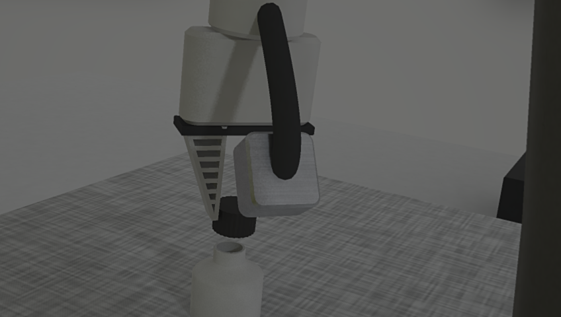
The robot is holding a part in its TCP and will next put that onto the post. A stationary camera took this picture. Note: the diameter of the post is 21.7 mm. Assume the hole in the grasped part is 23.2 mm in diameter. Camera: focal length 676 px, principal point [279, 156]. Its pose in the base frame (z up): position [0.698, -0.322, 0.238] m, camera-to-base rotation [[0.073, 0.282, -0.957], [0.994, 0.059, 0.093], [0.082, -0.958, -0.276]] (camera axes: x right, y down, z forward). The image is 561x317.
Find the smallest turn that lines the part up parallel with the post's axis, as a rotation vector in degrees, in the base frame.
[2, -4, 0]
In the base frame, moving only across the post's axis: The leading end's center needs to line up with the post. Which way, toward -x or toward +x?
-x
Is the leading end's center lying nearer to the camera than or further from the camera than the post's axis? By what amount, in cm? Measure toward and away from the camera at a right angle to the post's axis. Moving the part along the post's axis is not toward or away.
nearer, 0.40 cm
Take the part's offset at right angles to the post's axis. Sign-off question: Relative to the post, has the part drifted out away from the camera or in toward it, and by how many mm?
In toward the camera, 4.0 mm
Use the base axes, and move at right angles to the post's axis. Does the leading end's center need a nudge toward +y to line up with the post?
no
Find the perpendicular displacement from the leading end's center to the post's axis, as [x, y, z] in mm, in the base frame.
[-4.0, -1.6, 0.0]
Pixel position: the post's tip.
[229, 246]
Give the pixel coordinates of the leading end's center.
[233, 228]
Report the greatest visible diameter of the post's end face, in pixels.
31 px
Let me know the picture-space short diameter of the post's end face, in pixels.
13 px
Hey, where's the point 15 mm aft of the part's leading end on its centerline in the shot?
[235, 207]
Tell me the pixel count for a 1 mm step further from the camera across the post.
0.6
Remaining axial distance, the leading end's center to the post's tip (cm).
1.54 cm
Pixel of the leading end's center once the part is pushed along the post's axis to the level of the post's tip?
[232, 249]
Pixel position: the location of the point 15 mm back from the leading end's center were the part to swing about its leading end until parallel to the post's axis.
[235, 207]
